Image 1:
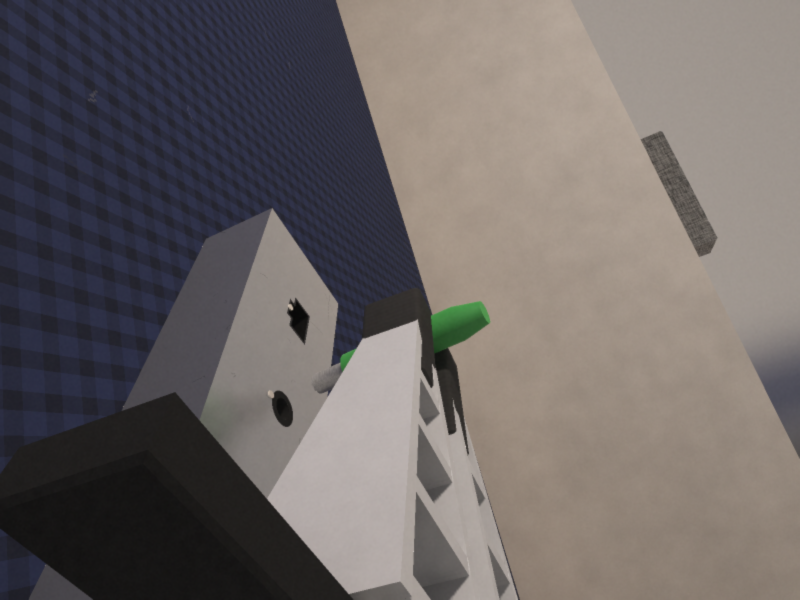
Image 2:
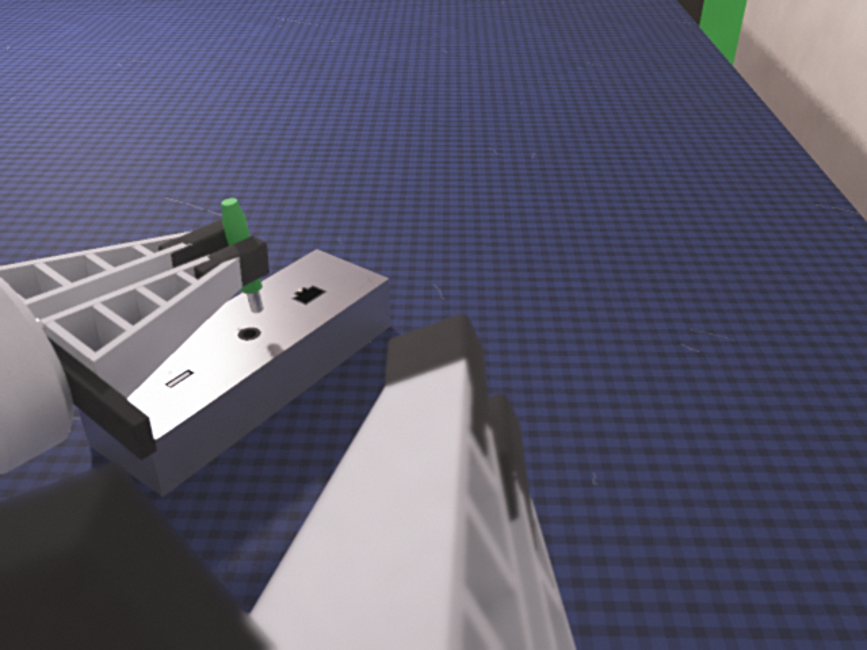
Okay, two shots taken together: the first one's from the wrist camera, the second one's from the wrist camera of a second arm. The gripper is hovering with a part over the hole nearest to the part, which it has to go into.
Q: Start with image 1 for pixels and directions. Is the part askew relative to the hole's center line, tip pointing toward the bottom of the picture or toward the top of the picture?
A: Down

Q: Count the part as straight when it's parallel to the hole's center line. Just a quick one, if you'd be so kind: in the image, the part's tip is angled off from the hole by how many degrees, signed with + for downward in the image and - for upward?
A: +3°

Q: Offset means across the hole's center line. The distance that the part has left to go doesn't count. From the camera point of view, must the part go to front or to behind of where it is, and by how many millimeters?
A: To front, 5 mm

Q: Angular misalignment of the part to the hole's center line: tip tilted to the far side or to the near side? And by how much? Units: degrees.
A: 5° to the far side

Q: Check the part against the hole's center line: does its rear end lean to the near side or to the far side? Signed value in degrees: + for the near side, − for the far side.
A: 5
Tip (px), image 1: [315, 384]
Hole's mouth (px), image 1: [282, 408]
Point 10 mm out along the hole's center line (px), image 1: [316, 396]
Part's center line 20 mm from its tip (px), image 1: [379, 357]
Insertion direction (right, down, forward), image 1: [-0.90, 0.35, 0.25]
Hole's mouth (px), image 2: [249, 333]
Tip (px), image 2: [257, 311]
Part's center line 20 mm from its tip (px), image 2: [246, 268]
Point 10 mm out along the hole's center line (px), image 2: [245, 313]
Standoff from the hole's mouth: 9 mm
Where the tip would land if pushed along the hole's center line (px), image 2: [260, 328]
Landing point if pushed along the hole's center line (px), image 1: [287, 395]
